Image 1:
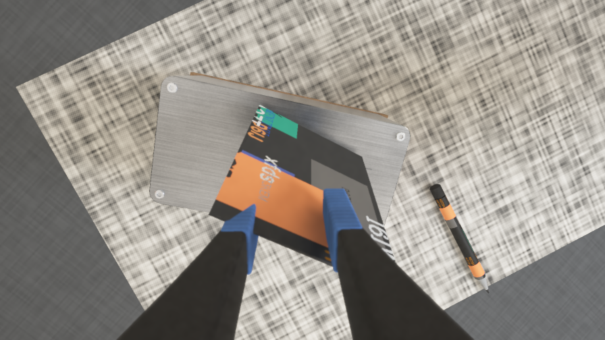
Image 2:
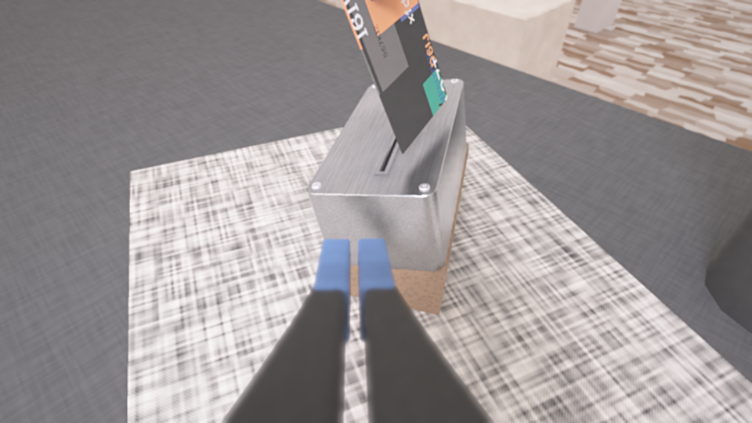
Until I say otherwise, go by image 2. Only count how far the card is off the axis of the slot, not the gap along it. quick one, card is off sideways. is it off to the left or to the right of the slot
to the right
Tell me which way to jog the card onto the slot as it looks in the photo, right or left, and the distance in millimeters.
Left, 17.5 millimeters
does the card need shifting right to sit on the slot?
no
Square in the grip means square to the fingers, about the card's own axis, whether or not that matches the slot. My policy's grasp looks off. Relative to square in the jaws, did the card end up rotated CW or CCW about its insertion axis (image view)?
CW
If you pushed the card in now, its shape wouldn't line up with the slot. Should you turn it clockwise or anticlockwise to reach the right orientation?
Turn it anticlockwise.
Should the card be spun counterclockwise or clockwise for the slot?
Counterclockwise
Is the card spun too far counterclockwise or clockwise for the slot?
Clockwise
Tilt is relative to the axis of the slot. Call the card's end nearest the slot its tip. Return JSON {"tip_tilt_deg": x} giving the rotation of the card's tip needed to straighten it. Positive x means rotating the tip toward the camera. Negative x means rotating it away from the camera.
{"tip_tilt_deg": -4}
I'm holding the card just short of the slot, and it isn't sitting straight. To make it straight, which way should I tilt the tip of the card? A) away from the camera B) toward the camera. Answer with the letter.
A
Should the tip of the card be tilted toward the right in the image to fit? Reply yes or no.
no
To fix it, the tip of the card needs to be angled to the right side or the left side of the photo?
It needs to be angled to the left side.
